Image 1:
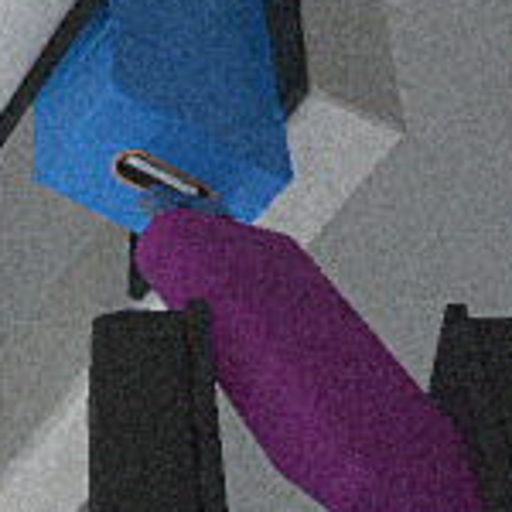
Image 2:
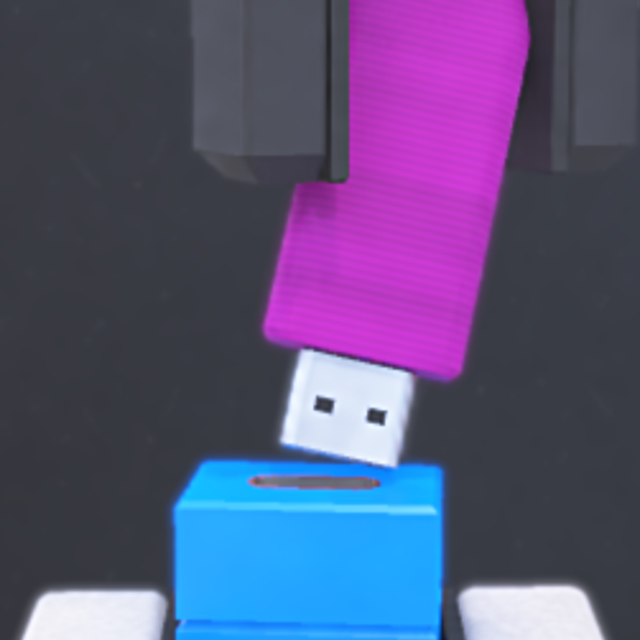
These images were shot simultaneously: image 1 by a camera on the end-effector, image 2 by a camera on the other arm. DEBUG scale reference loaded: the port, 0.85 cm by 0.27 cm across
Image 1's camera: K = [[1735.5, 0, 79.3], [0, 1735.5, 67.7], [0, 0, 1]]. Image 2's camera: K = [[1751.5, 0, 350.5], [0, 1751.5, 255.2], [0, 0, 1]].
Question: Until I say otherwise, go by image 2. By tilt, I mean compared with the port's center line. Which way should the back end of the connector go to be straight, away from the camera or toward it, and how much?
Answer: Toward the camera, 16 degrees.

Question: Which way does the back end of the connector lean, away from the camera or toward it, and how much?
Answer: Away from the camera, 16 degrees.

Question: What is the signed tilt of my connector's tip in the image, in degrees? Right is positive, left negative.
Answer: -12°

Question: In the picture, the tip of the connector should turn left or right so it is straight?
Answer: right

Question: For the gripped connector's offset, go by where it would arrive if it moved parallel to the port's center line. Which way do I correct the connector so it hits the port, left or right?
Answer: left
